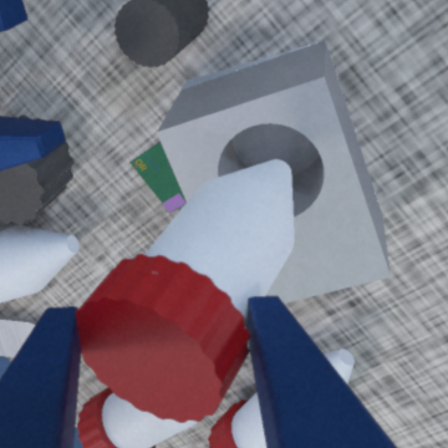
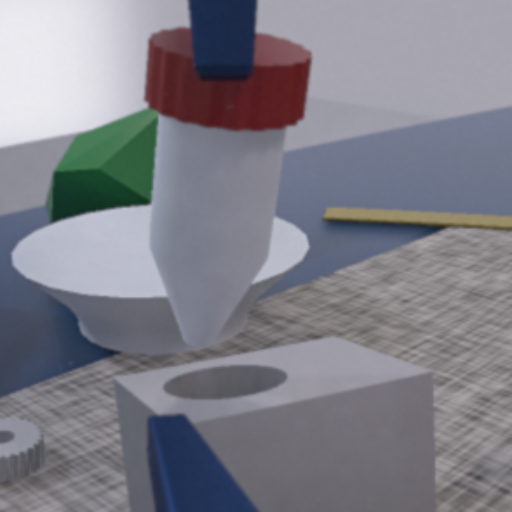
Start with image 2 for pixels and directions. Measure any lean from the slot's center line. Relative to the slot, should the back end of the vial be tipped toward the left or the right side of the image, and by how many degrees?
Toward the left side, 11 degrees
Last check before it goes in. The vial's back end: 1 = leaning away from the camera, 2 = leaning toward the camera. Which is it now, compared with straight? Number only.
2
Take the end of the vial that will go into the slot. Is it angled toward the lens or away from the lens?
Away from the lens
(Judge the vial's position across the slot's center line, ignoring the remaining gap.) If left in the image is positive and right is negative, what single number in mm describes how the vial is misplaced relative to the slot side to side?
+5.3 mm
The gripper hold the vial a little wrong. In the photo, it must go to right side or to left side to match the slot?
Right side
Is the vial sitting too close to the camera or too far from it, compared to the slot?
Too far
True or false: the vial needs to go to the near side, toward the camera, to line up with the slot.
True
